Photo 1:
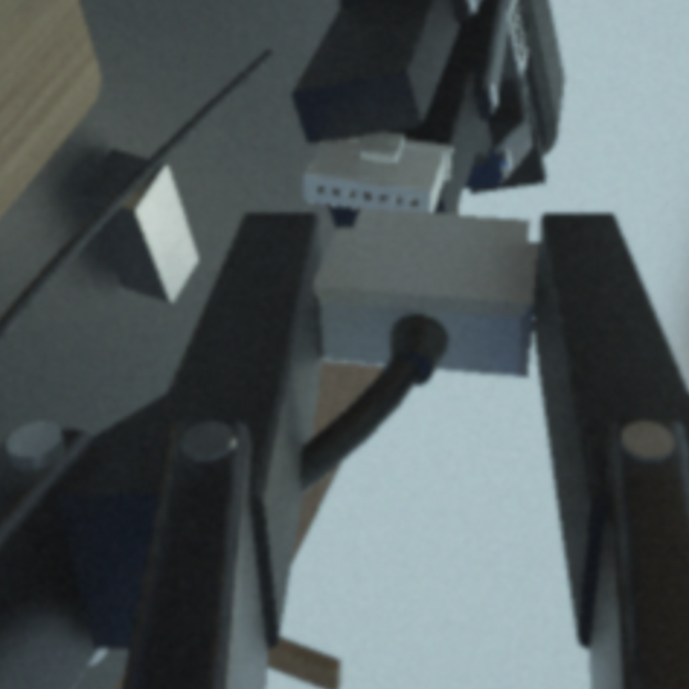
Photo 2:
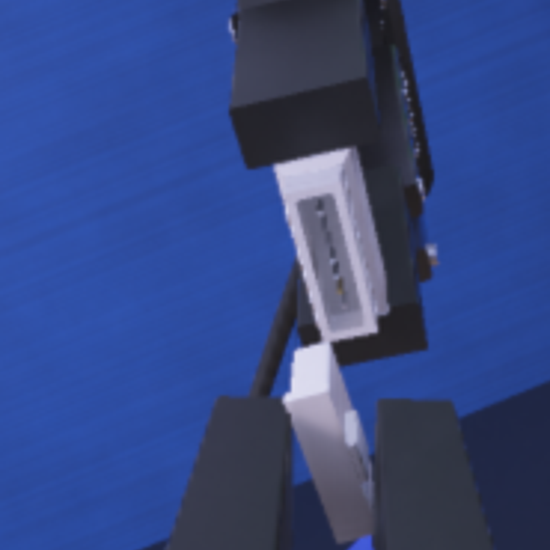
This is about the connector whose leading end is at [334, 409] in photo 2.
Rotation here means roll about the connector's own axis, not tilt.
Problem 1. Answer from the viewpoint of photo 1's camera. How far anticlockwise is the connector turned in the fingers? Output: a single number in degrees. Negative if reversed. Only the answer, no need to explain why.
-17.8
